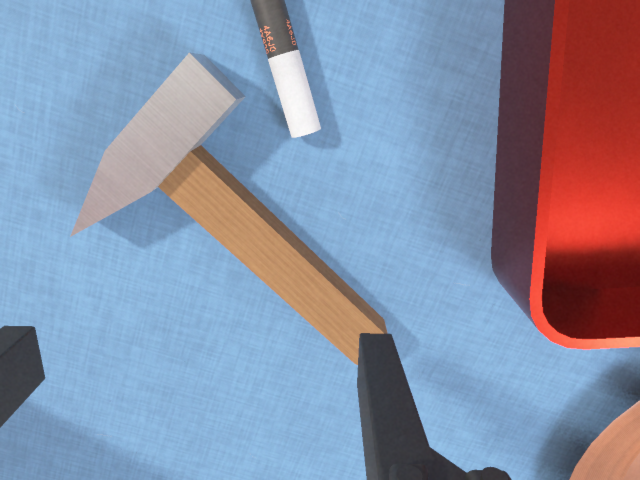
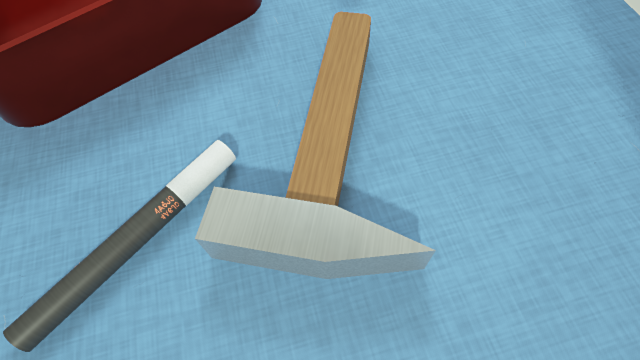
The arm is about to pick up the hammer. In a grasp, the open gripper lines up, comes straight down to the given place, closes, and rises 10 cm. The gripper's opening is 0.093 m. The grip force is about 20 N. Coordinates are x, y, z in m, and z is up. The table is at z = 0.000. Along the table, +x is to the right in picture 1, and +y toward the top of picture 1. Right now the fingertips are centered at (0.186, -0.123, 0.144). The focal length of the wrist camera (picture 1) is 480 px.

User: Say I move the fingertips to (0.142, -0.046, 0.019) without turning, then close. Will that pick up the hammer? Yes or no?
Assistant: No

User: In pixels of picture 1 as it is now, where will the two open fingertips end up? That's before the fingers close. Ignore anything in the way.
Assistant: (63, 72) and (254, 76)
